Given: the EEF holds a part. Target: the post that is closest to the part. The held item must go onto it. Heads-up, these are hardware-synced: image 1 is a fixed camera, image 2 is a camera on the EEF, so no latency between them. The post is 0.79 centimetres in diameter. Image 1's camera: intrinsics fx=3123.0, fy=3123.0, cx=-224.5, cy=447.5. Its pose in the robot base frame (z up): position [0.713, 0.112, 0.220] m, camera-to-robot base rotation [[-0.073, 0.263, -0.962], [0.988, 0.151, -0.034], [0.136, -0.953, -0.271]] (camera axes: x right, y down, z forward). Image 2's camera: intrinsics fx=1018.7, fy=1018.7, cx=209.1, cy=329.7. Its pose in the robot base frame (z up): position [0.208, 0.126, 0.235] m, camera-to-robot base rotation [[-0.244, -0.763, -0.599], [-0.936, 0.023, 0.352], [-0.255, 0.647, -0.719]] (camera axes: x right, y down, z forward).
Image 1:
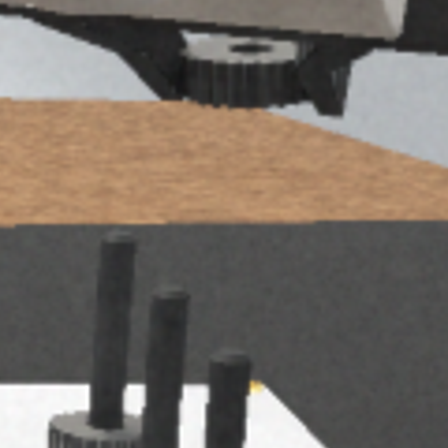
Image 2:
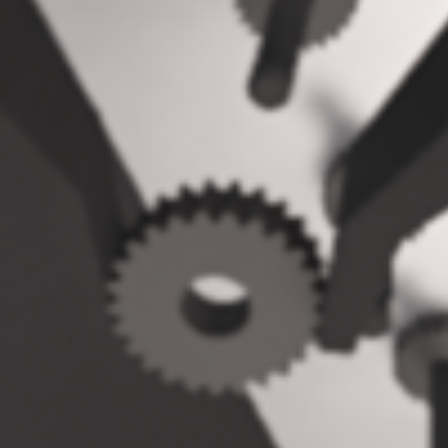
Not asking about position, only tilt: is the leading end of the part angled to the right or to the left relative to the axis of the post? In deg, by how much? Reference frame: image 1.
right, 4 degrees
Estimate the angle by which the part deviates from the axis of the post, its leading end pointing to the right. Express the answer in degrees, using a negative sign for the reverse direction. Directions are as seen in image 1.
4
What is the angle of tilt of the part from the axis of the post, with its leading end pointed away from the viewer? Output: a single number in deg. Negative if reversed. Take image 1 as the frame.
3
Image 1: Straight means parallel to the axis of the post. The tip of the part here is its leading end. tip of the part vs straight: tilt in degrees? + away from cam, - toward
+3°
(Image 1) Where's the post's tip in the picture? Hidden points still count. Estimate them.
(231,351)
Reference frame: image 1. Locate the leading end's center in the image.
(250,93)
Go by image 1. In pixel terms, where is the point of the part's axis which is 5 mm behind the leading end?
(251,66)
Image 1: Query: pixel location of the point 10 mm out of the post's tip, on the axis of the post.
(235,300)
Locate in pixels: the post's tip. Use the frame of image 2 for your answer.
(268,93)
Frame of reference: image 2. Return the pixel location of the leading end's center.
(222,271)
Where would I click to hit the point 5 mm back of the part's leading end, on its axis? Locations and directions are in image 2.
(218,293)
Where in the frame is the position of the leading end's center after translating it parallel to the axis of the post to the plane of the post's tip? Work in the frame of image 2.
(268,94)
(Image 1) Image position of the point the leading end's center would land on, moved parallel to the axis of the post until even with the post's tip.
(230,351)
